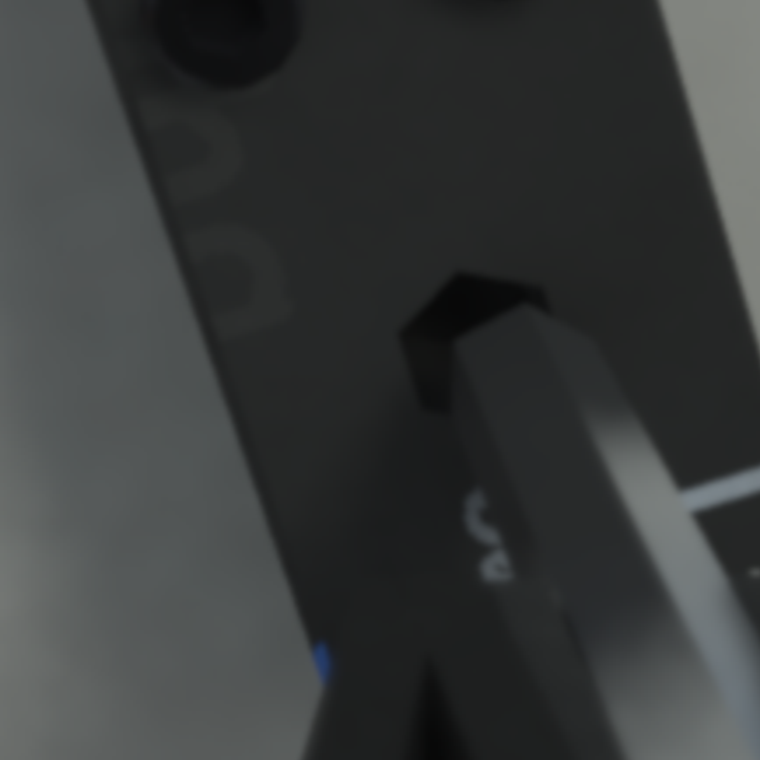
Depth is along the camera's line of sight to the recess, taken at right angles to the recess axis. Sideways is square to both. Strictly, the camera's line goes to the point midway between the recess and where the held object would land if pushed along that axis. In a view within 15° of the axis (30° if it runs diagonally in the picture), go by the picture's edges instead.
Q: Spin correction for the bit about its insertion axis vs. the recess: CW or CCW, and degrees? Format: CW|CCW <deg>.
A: CCW 18.1

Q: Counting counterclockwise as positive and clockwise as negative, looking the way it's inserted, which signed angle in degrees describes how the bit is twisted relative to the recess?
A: -18.1°

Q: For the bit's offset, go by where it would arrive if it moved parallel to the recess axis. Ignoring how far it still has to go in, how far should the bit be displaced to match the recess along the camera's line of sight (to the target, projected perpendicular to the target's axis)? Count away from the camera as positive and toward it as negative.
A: -0.6 mm

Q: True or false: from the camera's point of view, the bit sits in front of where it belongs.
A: False

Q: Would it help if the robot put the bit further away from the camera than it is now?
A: No

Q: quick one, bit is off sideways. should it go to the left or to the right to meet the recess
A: to the left

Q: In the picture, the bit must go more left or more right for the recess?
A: More left
